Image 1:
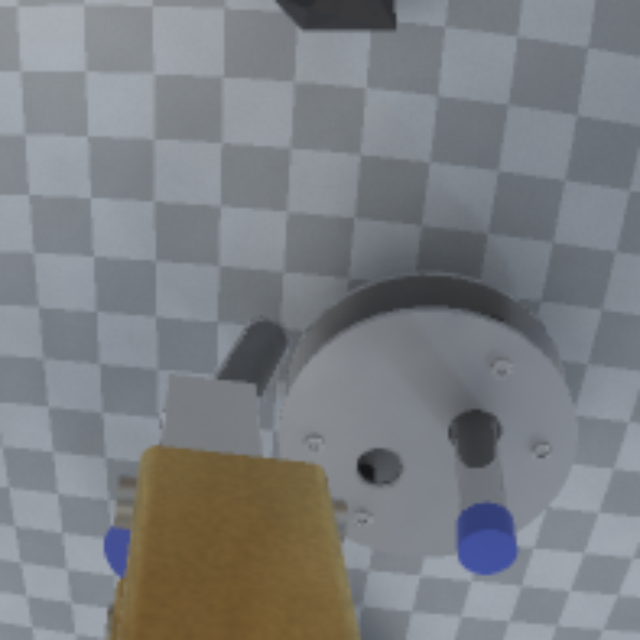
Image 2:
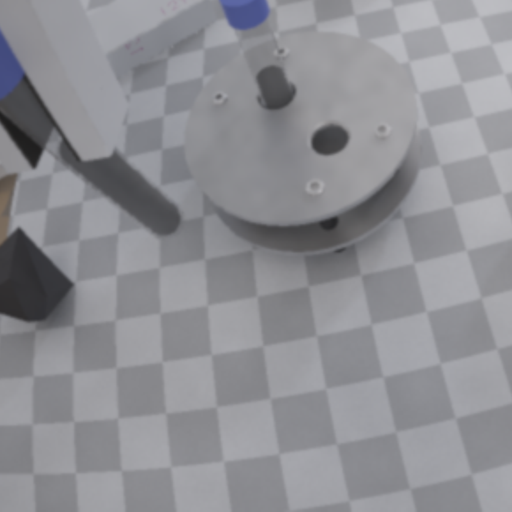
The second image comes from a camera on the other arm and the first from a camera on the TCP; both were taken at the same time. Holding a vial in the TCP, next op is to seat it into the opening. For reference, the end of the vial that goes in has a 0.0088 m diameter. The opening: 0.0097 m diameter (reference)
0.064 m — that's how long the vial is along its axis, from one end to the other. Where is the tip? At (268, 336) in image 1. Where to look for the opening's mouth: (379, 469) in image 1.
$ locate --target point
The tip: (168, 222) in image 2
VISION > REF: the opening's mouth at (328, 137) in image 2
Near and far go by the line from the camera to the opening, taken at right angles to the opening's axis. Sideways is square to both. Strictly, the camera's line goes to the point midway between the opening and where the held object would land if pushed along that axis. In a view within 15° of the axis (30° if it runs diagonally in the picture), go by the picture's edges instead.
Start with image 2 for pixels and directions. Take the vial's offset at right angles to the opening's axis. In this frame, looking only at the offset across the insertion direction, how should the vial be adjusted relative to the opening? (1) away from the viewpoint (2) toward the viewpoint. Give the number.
1

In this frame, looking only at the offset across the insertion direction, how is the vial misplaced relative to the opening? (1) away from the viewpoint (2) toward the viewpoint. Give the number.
2

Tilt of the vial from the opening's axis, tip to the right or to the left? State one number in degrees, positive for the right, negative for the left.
+7

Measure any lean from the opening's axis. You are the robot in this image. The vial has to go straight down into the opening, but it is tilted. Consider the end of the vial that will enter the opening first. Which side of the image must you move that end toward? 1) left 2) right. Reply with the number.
1

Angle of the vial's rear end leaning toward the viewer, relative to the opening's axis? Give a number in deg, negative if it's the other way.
+5

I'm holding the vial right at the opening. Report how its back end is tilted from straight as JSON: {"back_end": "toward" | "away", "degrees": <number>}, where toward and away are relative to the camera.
{"back_end": "toward", "degrees": 5}
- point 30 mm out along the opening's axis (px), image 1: (375, 568)
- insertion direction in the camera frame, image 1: [0.15, -0.60, 0.79]
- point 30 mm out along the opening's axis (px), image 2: (303, 52)
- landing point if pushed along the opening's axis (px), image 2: (190, 250)
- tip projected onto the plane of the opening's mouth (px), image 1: (276, 302)

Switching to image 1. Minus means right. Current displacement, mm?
24 mm

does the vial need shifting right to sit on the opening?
yes
